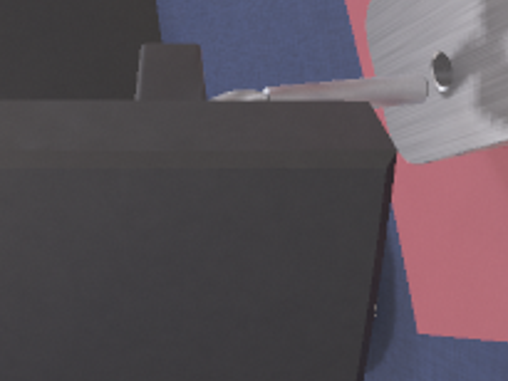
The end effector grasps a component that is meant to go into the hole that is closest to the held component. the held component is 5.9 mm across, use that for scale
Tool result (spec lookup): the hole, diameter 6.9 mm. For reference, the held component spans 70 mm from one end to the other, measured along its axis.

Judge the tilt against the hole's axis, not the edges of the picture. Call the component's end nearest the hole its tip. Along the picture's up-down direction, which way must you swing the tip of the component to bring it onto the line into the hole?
Upward

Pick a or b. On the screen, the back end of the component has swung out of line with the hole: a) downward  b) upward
b

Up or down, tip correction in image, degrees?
Up 3.6°

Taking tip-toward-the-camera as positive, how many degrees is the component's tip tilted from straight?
8.0 degrees

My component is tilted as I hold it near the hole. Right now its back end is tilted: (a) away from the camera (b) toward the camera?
a

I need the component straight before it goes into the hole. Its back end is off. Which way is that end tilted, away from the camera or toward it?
Away from the camera.

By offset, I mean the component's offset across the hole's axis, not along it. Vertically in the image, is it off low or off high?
Low

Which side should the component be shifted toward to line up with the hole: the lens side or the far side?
the lens side
